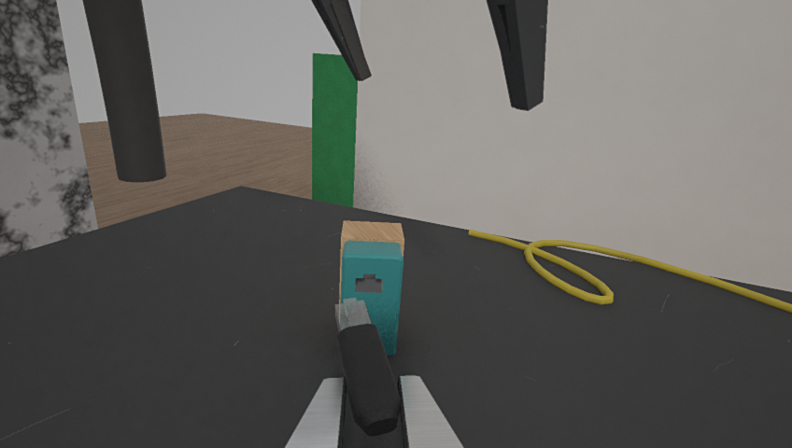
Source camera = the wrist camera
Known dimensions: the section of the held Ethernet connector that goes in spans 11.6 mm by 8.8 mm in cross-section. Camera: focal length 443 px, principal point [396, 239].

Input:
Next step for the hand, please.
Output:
Swing the held Ethernet connector's rear end 14 deg to the left and 17 deg toward the viewer, pivoting on its tip. Roll it 3 deg clockwise, as seen from its rear end. Shift the held Ethernet connector 7.9 mm to the right. Then guide it straight in.
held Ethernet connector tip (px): [349, 307]
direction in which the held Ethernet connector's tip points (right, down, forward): [-0.28, -0.61, 0.75]
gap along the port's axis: 19.4 mm
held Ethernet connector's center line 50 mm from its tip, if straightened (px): [343, 393]
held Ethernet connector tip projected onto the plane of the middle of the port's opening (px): [351, 285]
